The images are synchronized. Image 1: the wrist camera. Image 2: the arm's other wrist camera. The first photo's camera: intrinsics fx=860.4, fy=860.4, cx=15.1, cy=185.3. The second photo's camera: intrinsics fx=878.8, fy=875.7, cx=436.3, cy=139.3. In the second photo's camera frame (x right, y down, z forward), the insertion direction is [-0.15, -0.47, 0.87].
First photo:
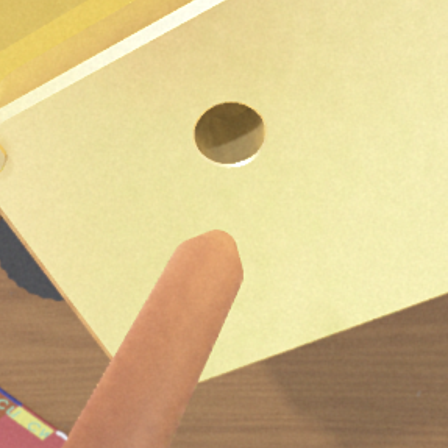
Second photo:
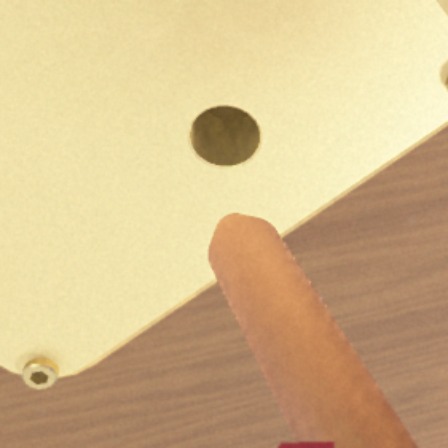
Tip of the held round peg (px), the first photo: (219, 244)
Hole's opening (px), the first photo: (229, 135)
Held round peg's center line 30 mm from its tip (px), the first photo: (134, 412)
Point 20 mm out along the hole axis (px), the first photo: (238, 206)
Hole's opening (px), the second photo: (225, 137)
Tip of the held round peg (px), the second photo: (232, 228)
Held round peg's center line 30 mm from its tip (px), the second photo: (316, 375)
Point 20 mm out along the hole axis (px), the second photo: (216, 209)
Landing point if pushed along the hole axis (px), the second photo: (241, 128)
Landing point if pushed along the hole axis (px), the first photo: (210, 142)
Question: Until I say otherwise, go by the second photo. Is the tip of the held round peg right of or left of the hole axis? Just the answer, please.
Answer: Right
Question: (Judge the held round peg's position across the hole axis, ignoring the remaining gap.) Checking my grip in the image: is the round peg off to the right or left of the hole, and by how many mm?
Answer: Right, 2.2 mm
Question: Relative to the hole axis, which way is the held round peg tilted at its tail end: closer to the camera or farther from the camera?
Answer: Closer
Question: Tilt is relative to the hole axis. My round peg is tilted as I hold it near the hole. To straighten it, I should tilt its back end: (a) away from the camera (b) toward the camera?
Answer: a
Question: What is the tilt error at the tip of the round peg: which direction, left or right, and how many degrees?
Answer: Left, 17°
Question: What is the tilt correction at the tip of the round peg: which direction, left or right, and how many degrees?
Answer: Right, 17°
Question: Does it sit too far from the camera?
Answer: No.
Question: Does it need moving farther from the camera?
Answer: Yes.
